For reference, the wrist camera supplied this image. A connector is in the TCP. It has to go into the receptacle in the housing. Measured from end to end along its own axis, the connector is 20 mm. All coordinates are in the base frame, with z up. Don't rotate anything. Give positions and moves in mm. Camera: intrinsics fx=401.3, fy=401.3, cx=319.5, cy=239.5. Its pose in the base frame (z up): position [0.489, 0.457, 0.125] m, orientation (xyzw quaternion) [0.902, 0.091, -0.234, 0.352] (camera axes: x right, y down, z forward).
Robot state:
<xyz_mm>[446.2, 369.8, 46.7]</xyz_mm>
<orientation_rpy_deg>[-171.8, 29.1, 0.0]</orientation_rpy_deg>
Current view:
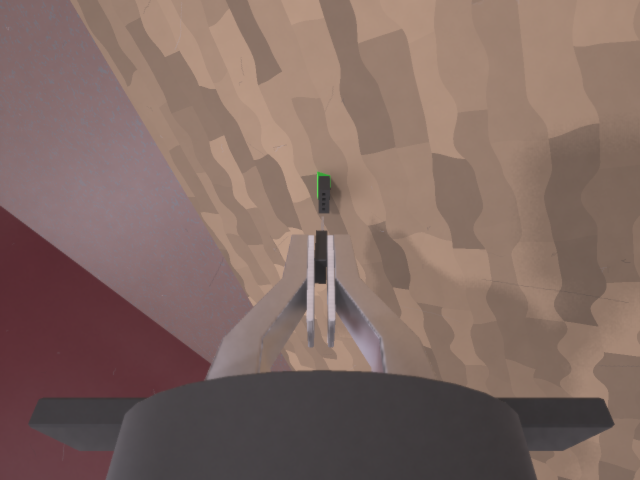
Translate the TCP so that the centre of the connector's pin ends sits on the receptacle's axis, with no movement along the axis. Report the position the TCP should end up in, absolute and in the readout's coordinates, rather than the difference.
[446.6, 356.8, 46.5]
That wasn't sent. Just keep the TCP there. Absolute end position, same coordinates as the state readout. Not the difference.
[446.2, 369.8, 46.7]
